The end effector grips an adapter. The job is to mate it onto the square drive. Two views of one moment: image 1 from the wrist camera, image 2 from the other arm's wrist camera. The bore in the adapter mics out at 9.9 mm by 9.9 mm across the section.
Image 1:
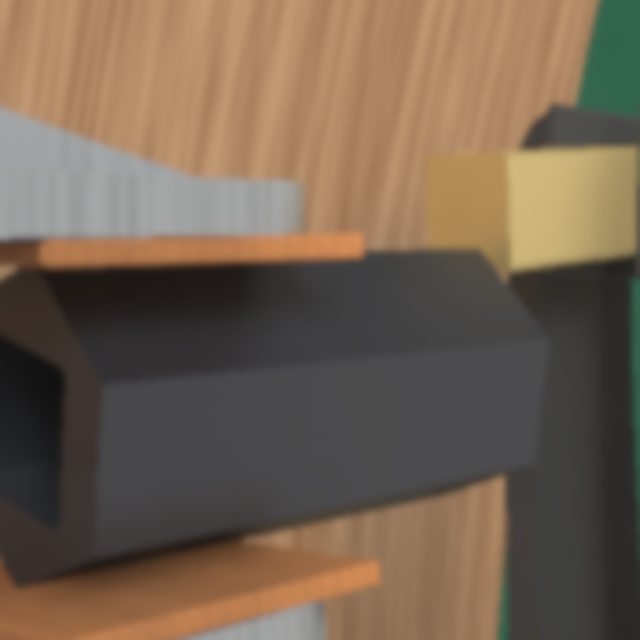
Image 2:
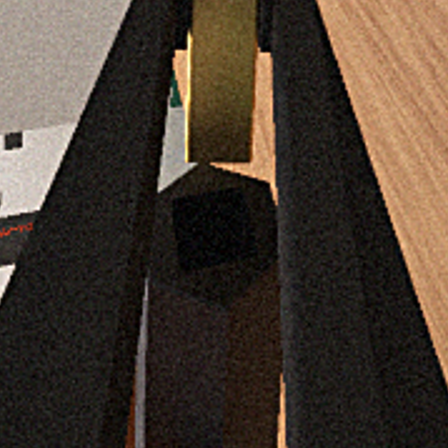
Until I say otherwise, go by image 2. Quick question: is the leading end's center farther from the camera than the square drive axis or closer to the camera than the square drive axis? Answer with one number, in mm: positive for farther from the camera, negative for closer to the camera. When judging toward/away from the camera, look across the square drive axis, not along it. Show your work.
Image 2: leading end at (213, 226), square drive at (219, 137)
Image 1: leading end at (464, 372), square drive at (467, 212)
Let g be the gap along the axis, d the offset away from image 2's camera, and s the offset to the right in image 2
s ≈ -0.3 mm
In image 2 it looks 9.6 mm out along the axis: 0.76 g - 0.65 d = 9.6
In image 1 it looks 12.6 mm across the axis (down is positive): -1.0 d - 0.06 s = 12.6
Solving: g = 1.9 mm, d = -12.6 mm
Answer: -12.6
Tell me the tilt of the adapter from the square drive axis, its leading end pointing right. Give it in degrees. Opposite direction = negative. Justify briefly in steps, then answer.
Leading end at (213, 226)
30 mm back along its center line: (205, 414)
If it were straight, that would be at (204, 429)
The difference has a component of 0.0 px left
At about 7.42 px/mm, that's 0.0 / 7.42 = 0.0 mm
Its back end leans asin(0.0 / 30) = 0° that way
Answer: 0
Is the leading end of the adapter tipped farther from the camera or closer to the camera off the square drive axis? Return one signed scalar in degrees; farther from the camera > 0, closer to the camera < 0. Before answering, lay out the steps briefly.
Leading end at (213, 226)
30 mm back along its center line: (205, 414)
If it were straight, that would be at (204, 429)
The difference has a component of 14.9 px farther from the camera
At about 8.73 px/mm, that's 14.9 / 8.73 = 1.7 mm
Its back end leans asin(1.7 / 30) = 3° that way, so its leading end points closer to the camera
Answer: -3
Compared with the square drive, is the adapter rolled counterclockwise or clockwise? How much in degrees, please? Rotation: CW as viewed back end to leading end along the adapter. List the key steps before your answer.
Across its leading end, its midline runs from (143, 240) to (279, 213)
Matched to the square drive, that would run from (144, 225) to (281, 228)
So it's rolled about 13° clockwise
Answer: 13° clockwise
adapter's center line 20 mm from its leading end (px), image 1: (298, 393)
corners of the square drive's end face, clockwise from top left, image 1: (425, 154), (507, 152), (511, 272), (429, 271)
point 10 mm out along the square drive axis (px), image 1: (388, 220)
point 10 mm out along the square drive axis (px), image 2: (216, 199)
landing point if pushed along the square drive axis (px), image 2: (213, 213)
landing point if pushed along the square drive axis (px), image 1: (478, 369)
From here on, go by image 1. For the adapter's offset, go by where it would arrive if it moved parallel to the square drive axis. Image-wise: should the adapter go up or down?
Up
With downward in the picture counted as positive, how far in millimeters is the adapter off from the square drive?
+12.6 mm
